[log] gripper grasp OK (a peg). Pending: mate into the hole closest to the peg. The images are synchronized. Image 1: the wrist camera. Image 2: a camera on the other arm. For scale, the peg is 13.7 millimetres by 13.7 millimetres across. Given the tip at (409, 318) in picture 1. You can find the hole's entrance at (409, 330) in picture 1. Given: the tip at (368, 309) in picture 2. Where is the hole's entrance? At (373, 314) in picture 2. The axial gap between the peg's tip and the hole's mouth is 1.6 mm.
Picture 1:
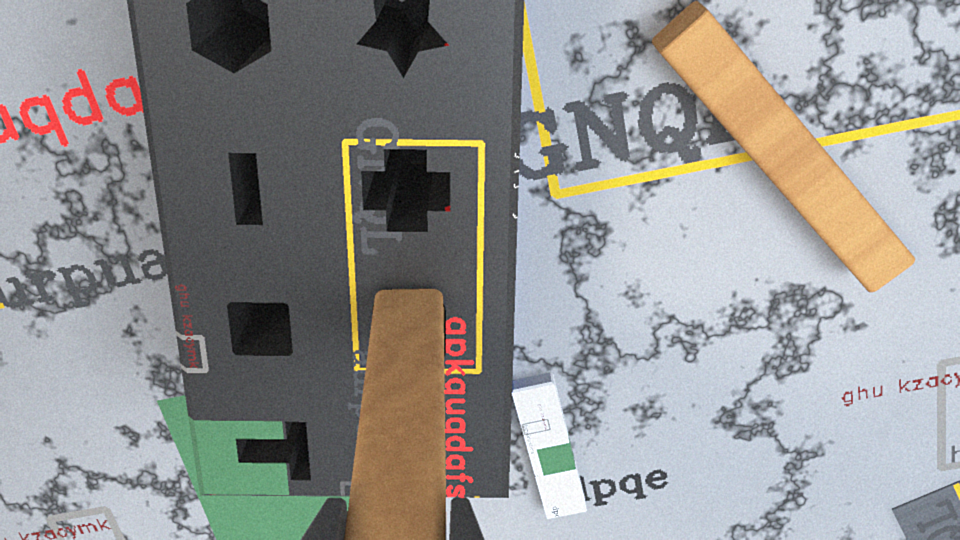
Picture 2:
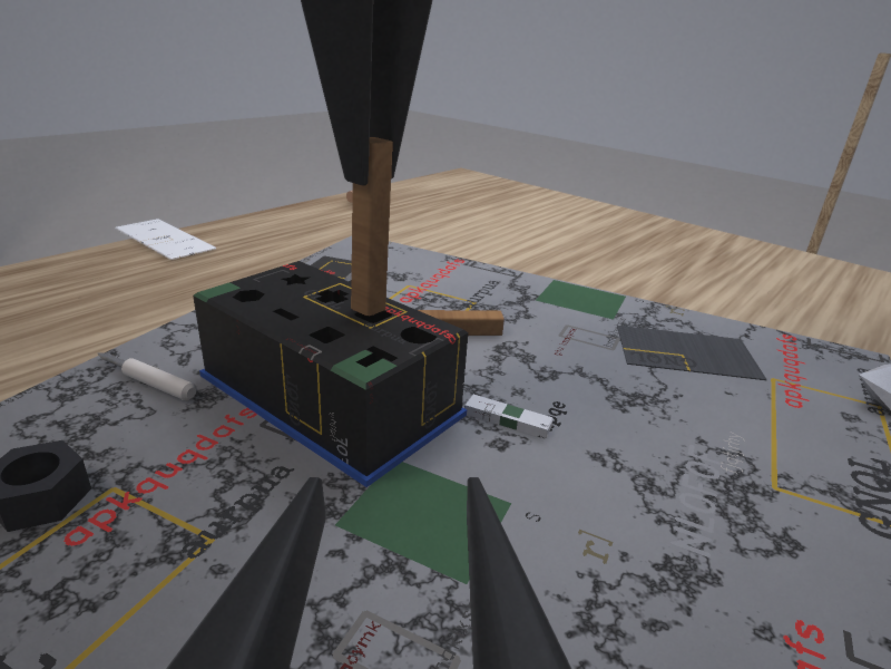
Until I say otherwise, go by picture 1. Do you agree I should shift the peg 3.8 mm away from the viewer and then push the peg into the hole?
Not yet. Tilt the peg's rear end 2° to the left, pivoting on its tip. Then make that move, and guide it straight in.
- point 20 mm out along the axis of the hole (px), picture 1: (402, 383)
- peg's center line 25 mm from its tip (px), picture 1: (406, 385)
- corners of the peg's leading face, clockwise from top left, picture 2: (349, 308), (368, 301), (387, 309), (368, 317)
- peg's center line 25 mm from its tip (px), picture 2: (369, 263)
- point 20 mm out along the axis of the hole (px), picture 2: (373, 278)
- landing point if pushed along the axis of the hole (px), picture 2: (368, 312)
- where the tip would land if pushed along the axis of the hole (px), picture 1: (410, 314)
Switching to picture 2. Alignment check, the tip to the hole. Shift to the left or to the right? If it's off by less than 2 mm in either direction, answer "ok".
right
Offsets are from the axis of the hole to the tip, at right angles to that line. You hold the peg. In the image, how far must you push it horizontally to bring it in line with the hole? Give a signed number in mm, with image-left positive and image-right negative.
-2.5 mm
